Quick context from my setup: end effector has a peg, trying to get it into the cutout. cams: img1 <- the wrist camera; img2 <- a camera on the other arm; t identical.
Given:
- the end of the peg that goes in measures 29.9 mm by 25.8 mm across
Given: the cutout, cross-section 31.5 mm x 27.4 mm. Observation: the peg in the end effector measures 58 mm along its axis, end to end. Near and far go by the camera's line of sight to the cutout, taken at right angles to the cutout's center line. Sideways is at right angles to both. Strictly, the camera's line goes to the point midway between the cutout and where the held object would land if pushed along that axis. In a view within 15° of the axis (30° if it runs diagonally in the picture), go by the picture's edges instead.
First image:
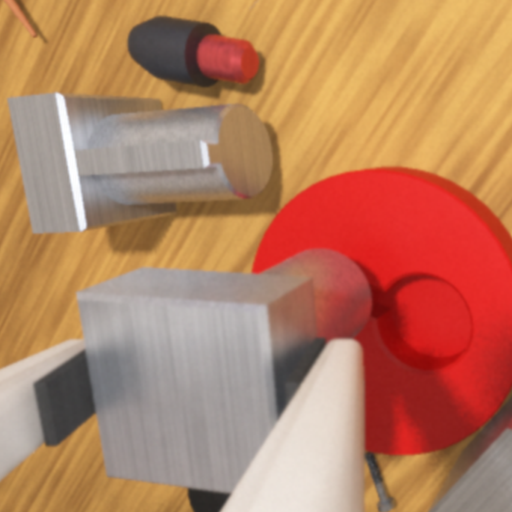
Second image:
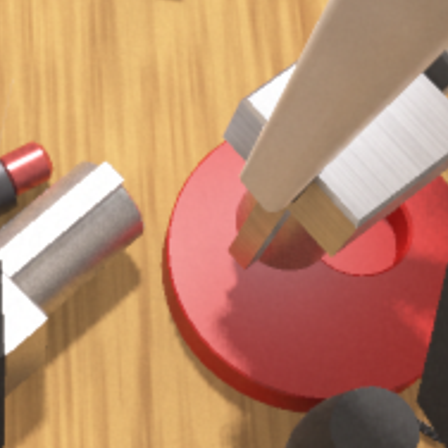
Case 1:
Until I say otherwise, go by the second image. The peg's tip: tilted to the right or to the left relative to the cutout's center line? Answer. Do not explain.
left
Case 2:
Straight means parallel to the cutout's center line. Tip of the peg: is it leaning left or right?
Left.
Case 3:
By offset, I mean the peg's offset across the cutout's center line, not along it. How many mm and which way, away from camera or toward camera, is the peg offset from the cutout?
16.8 mm toward the camera.
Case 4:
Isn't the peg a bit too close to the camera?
Yes
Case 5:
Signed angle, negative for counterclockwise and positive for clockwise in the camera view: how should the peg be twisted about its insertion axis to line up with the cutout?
17.9°
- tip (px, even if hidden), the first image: x=326, y=295
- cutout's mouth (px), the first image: x=421, y=324
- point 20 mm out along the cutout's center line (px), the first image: x=393, y=348
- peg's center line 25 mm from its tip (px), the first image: x=276, y=330
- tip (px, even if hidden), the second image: x=284, y=225
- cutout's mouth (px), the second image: x=358, y=226
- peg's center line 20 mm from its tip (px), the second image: x=307, y=192
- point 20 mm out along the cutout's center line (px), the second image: x=380, y=193
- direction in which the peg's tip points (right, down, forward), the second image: [-0.04, 0.30, 0.95]
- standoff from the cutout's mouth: 12.9 mm
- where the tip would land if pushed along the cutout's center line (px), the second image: x=273, y=244
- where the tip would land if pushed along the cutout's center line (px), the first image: x=348, y=283
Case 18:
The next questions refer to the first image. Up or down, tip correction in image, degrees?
Down 3.1°
